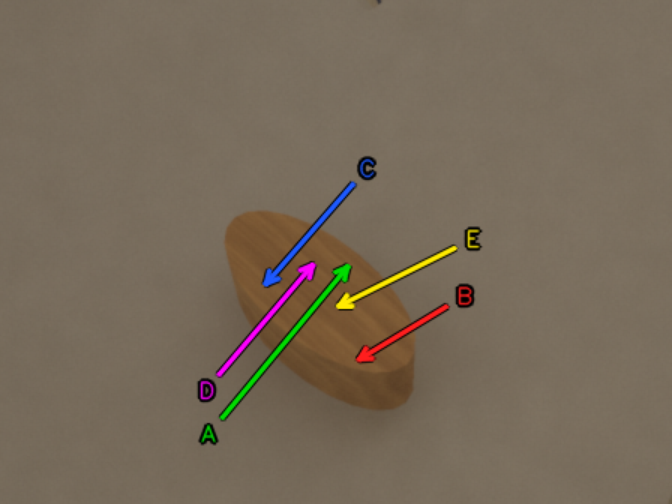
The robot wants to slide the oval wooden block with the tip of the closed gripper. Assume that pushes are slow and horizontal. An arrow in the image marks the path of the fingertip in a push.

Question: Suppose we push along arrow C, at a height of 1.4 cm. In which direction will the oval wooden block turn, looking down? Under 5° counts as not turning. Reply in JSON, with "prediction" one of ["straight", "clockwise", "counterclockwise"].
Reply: {"prediction": "counterclockwise"}
